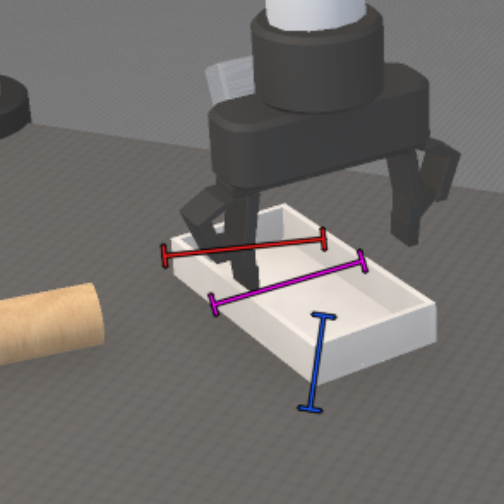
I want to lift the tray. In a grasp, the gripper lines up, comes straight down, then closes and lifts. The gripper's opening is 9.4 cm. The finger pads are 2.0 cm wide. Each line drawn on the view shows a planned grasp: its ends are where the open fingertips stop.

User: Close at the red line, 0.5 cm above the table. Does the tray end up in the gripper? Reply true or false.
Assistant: false
